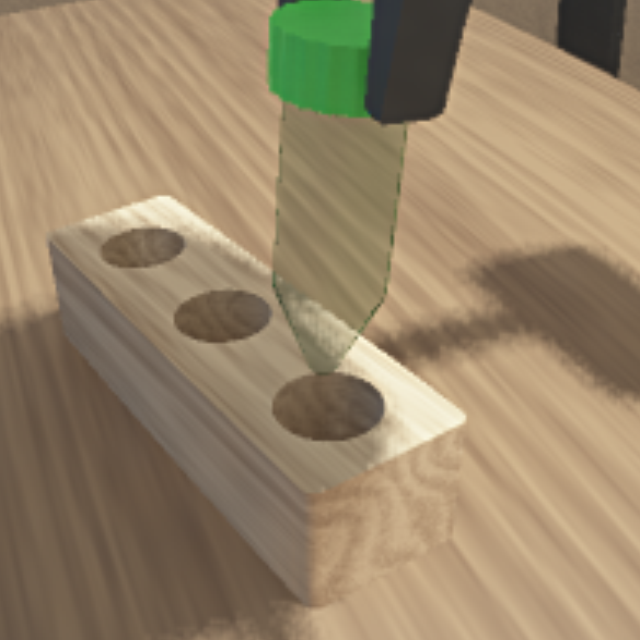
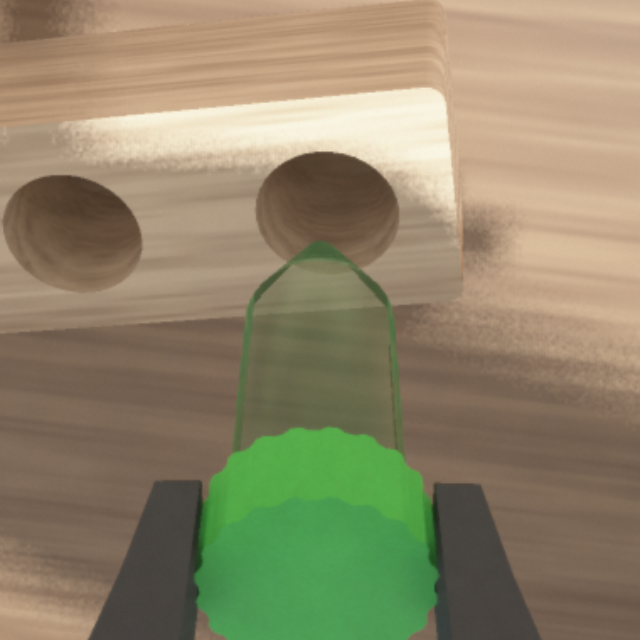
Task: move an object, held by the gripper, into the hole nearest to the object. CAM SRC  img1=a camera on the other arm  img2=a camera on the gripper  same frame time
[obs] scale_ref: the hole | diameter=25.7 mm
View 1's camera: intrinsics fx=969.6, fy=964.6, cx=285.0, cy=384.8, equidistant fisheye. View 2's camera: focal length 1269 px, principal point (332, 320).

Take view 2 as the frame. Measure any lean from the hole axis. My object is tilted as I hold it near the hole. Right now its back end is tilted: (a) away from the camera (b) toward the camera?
b
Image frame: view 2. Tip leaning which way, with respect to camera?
Away from the camera.
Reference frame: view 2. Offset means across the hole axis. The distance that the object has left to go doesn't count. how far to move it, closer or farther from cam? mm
closer, 1 mm
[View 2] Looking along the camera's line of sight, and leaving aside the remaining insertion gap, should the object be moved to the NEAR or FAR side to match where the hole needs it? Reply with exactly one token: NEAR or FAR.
NEAR
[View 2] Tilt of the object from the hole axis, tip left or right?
Left
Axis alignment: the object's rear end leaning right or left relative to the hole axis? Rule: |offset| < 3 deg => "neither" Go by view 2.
Right
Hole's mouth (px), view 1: (328, 405)
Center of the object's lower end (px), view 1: (322, 366)
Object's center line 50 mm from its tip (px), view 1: (341, 160)
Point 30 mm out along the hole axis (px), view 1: (327, 291)
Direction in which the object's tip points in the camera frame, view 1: [-0.05, 0.78, 0.63]
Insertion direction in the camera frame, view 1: [0.03, 0.80, 0.60]
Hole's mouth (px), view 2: (327, 214)
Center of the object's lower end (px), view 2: (320, 255)
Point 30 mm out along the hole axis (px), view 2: (313, 315)
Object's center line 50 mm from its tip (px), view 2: (318, 440)
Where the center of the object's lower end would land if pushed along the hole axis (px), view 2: (325, 221)
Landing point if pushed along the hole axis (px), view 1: (322, 406)
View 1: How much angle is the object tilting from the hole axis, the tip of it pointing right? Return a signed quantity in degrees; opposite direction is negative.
-4.8
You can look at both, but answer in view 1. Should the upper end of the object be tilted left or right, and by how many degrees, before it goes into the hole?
Left, 4.8 degrees
